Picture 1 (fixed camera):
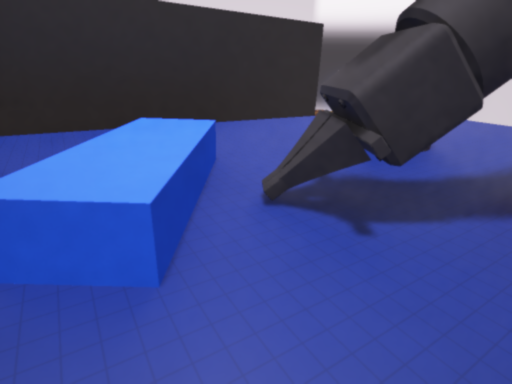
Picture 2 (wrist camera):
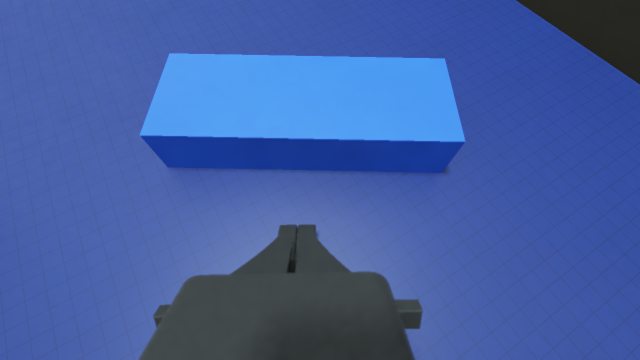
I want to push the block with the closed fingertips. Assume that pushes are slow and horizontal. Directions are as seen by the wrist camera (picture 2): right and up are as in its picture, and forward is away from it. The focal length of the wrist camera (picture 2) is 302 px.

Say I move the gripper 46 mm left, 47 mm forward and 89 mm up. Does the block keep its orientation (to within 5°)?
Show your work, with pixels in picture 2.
The push goes from [297, 231] to [237, 92].
In picture 2, it goes mostly up.
The center of mass is at [305, 113]. Projected to the push's height, it's at [306, 124].
The push's line passes left of the center of mass.
Pushing up, left of the center of mass, turns it clockwise.
Answer: No.
